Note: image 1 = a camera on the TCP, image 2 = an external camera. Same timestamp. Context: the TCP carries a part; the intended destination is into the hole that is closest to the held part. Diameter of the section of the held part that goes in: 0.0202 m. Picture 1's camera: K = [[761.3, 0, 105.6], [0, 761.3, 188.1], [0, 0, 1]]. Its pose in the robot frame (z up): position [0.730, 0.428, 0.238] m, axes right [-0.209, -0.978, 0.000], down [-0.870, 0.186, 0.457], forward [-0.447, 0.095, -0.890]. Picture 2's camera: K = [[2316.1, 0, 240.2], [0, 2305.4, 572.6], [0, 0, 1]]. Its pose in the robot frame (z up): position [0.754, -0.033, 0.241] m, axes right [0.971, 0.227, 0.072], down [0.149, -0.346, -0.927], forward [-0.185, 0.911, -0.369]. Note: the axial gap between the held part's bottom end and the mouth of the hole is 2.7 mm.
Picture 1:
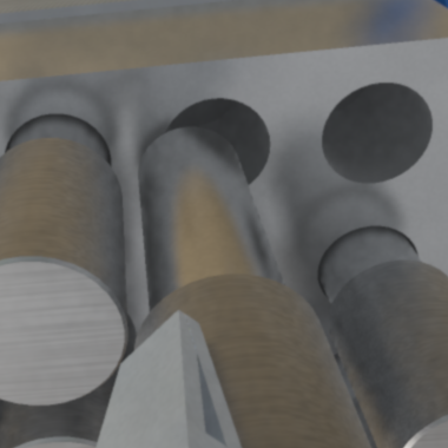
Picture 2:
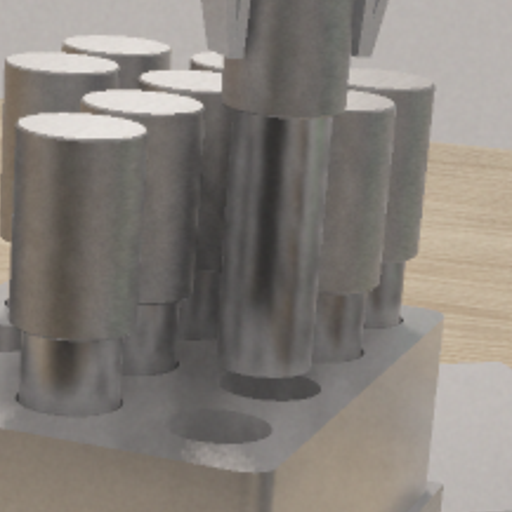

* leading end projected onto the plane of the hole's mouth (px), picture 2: x=262, y=375
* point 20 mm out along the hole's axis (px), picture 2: x=276, y=292
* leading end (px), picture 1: x=189, y=174
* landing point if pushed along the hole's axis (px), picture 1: x=187, y=168
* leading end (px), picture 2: x=263, y=363
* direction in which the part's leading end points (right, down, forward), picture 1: [0.00, -0.46, 0.89]
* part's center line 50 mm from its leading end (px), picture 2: x=281, y=126
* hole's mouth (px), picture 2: x=269, y=385
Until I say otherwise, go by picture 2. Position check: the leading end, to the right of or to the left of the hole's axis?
left
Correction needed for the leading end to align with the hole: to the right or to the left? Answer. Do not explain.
right
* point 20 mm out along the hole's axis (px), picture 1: x=230, y=196
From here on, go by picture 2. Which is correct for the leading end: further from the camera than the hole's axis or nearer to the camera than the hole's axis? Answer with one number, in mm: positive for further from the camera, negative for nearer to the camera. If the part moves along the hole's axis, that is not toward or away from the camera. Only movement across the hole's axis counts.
7
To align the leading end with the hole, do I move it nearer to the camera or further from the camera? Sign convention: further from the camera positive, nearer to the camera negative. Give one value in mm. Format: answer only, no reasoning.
-7
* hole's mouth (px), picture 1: x=215, y=149
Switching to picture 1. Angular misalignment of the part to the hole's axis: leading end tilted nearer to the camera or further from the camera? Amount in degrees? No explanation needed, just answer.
0°
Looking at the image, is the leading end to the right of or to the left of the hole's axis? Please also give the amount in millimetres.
left, 6 mm
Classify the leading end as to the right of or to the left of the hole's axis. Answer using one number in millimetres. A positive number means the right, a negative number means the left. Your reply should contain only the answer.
-6
